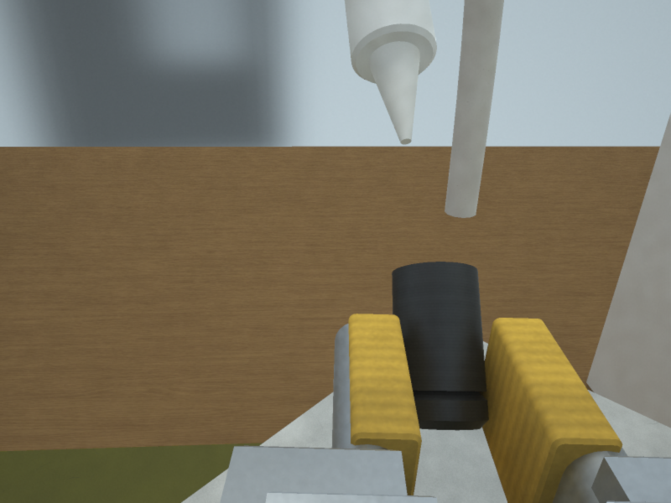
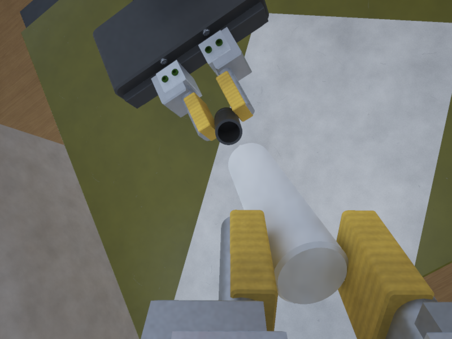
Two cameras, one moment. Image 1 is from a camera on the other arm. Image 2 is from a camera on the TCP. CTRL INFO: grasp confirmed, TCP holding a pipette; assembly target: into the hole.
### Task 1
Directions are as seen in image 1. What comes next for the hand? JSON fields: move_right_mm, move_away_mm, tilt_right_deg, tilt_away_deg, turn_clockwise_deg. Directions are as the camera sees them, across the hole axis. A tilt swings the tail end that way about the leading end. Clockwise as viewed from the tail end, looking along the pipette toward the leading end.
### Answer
{"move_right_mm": 4.5, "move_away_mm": 0.3, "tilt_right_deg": 6, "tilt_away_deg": 0, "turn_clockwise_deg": 0}
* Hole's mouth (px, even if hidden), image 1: [434, 272]
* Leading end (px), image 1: [405, 141]
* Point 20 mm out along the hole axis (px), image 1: [429, 177]
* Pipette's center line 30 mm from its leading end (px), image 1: [389, 27]
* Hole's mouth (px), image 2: [228, 132]
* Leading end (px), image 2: [240, 147]
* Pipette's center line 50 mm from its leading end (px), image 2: [266, 193]
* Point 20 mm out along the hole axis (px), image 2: [231, 144]
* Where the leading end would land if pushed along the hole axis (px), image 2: [235, 129]
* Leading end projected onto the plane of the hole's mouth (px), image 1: [410, 273]
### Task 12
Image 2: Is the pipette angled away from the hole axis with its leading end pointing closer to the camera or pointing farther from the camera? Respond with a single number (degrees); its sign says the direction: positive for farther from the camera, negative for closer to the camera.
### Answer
0.8
